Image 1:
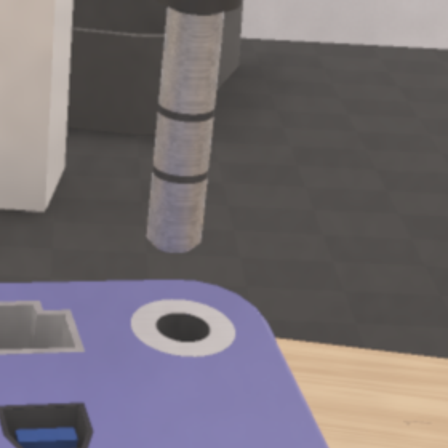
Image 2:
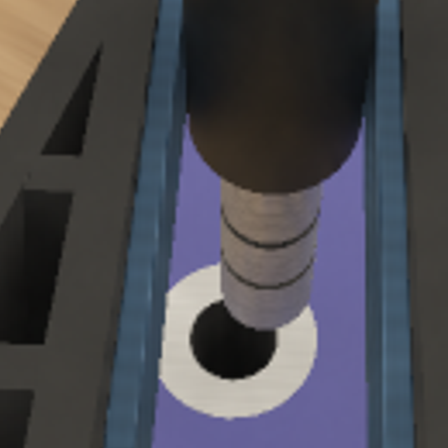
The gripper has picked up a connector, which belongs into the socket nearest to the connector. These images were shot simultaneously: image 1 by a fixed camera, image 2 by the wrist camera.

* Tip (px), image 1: (173, 244)
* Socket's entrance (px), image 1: (183, 327)
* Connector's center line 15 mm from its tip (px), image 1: (184, 124)
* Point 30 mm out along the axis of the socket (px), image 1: (214, 101)
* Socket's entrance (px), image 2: (233, 338)
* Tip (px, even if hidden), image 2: (266, 290)
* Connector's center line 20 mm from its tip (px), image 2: (271, 180)
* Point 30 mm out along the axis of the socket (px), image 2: (237, 138)
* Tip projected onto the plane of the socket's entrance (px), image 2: (263, 353)
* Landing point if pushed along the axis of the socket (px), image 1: (162, 323)
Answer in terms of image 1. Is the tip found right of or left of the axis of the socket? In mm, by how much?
2.5 mm left
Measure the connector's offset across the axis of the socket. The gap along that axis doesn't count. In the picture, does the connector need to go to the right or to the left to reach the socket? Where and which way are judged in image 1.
It needs to go to the right.
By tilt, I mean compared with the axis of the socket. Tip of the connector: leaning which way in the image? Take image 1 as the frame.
Right
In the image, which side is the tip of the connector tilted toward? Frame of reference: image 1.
Right
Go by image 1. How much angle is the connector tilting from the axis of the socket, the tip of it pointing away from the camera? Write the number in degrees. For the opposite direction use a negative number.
-5.7
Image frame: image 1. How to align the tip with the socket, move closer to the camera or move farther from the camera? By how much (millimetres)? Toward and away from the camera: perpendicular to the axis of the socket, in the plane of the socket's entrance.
0.4 mm closer
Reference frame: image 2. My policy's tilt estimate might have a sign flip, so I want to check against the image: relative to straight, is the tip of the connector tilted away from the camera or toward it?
The tip is tilted away from the camera.
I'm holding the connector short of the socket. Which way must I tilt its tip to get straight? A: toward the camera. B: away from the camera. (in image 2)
A
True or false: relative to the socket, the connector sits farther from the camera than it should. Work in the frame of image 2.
False
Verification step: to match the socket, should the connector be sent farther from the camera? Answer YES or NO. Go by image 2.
YES
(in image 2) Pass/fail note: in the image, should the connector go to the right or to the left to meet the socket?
To the left
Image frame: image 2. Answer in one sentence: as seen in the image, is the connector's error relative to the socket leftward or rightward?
Its error is rightward.
